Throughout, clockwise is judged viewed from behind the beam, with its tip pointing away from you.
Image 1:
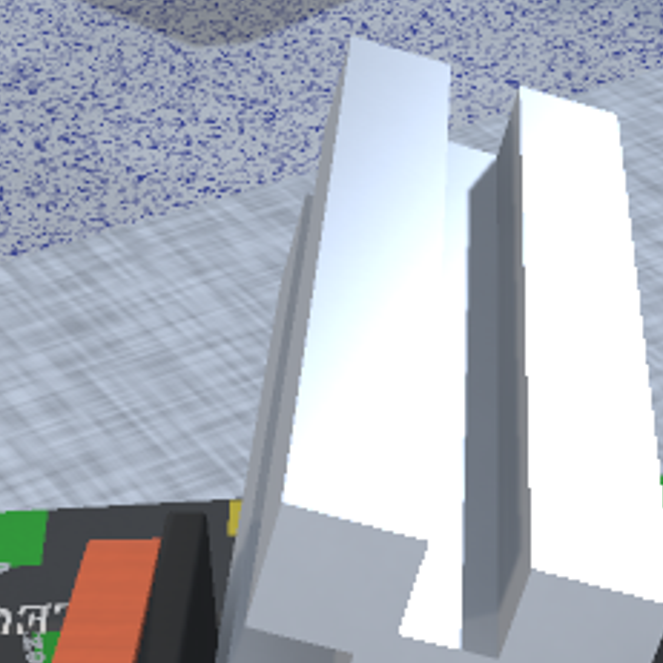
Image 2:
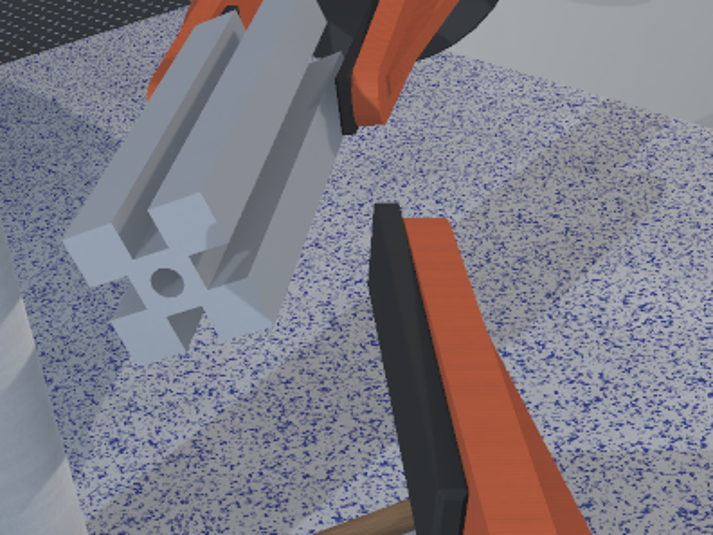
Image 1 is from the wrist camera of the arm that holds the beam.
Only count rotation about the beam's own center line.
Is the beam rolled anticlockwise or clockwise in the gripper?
clockwise
